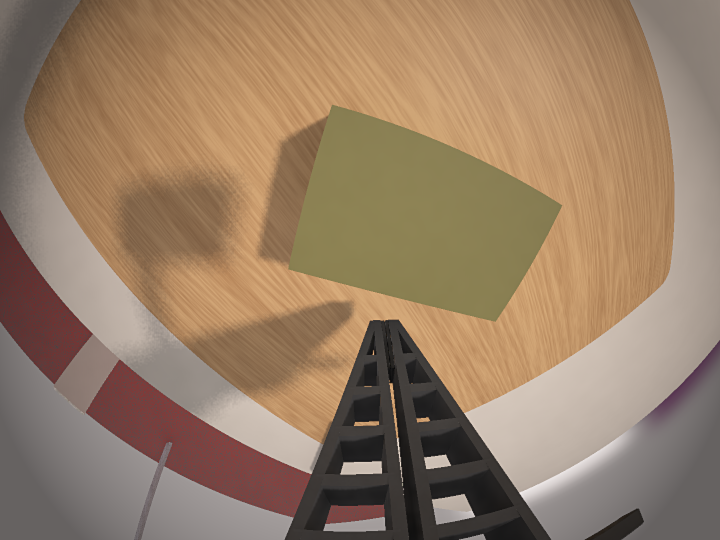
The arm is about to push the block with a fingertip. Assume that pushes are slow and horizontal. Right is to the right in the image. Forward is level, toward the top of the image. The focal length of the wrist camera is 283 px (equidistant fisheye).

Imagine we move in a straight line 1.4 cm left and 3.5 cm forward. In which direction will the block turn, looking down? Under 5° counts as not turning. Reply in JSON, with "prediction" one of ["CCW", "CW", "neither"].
{"prediction": "CW"}
